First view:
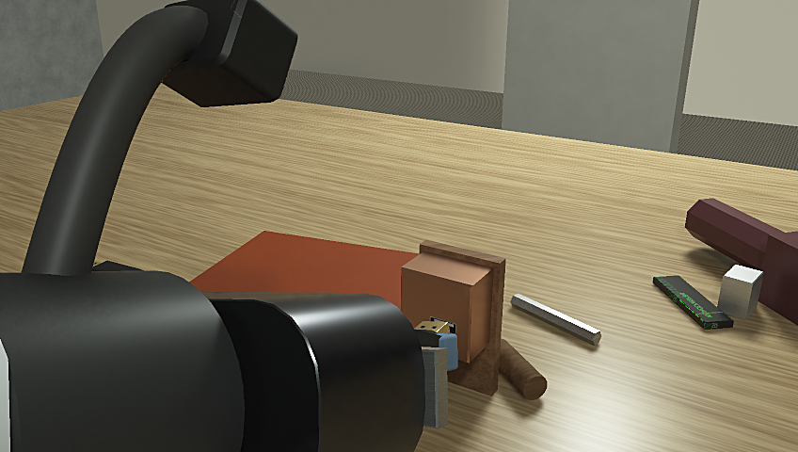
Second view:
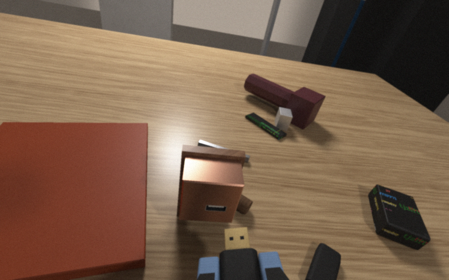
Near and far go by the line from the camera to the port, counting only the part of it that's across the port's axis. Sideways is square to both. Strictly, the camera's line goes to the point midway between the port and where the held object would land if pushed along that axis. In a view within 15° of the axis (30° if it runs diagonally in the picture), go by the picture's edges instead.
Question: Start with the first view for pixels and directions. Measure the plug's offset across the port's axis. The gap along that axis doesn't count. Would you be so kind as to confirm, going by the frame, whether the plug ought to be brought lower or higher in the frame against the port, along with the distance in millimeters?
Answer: Lower, 2 mm

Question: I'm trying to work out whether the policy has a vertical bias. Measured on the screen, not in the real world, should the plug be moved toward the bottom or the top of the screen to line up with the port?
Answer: Bottom

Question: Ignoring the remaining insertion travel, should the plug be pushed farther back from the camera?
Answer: Yes.

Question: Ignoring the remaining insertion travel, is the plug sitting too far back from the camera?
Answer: No.

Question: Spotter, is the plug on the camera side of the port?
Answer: Yes

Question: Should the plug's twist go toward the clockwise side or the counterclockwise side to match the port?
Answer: clockwise

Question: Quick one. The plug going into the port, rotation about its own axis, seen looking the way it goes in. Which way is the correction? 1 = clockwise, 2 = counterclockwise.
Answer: 1

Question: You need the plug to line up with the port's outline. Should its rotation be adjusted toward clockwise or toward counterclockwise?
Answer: It should be adjusted toward clockwise.
